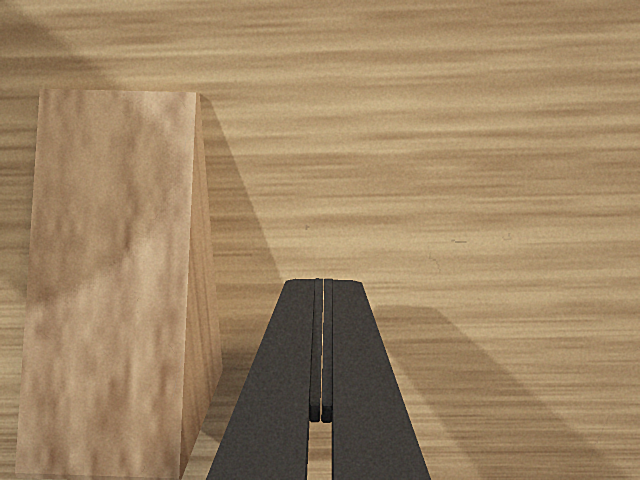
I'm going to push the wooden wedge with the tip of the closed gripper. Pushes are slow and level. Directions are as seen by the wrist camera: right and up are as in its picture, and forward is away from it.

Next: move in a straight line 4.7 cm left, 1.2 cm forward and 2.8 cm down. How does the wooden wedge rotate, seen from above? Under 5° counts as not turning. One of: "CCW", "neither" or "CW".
CW

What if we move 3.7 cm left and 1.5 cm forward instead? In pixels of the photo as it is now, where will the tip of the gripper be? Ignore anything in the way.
(208, 282)

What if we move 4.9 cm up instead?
(323, 116)

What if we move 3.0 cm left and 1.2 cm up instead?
(218, 245)

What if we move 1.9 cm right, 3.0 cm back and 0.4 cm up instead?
(414, 285)
